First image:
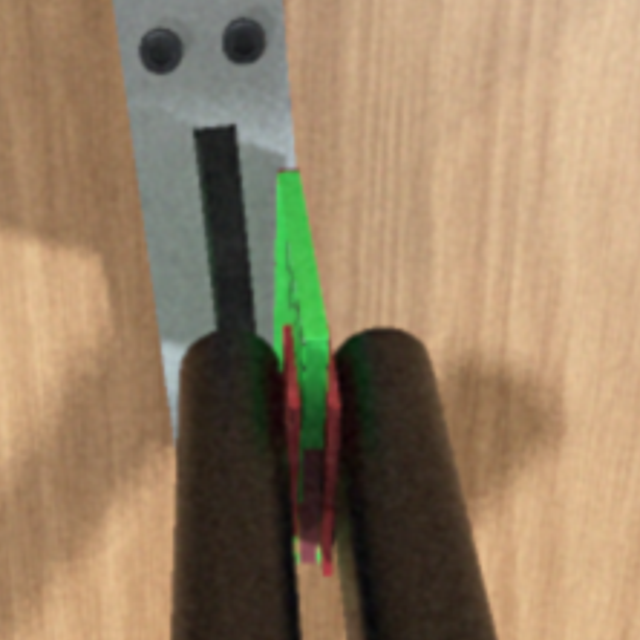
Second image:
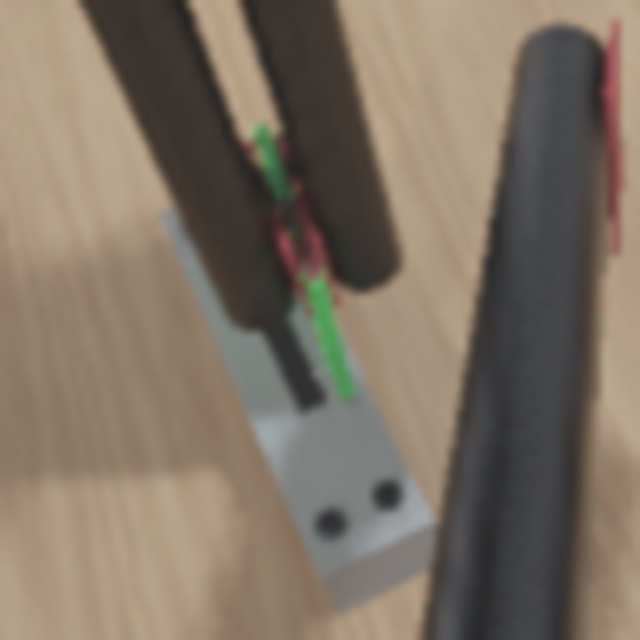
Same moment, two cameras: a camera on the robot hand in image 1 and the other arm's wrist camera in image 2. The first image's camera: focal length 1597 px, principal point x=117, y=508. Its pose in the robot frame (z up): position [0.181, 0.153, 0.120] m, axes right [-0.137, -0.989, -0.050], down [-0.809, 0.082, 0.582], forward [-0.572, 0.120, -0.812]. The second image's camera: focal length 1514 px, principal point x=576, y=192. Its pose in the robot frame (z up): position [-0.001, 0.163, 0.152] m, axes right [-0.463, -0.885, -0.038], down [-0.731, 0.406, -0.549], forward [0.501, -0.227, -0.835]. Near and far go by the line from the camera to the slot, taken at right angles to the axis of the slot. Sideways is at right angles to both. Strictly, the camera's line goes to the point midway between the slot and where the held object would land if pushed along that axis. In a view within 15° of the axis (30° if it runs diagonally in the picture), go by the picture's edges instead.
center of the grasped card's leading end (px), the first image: x=285, y=276
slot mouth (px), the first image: x=227, y=247
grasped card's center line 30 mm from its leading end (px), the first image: x=310, y=444
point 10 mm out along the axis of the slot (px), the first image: x=228, y=293
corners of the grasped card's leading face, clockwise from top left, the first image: x=277, y=168, x=298, y=167, x=292, y=375, x=273, y=375
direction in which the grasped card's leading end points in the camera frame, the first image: [0.01, -0.61, 0.80]
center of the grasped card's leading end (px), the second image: x=323, y=326
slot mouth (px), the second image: x=279, y=332
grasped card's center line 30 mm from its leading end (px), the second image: x=289, y=209
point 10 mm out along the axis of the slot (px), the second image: x=263, y=296
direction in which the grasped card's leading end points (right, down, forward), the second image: [-0.01, 0.54, 0.84]
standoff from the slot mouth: 1.7 mm
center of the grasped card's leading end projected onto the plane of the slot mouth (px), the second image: x=325, y=332
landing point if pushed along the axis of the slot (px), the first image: x=284, y=268
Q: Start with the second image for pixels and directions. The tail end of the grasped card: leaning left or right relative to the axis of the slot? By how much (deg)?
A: right, 2°
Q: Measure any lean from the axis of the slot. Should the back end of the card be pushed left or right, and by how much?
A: Left, 2°
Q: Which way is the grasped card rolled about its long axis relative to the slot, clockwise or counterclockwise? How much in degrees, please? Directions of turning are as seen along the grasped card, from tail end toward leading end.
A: clockwise, 6°
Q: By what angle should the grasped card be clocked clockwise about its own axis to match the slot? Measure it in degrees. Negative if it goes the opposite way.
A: -6
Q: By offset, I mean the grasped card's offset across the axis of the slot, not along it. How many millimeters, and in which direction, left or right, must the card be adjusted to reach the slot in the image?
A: 5.8 mm, left
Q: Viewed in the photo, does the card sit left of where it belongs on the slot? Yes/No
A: No
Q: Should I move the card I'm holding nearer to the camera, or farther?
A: I should move it farther.
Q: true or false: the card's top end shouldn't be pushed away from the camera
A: false
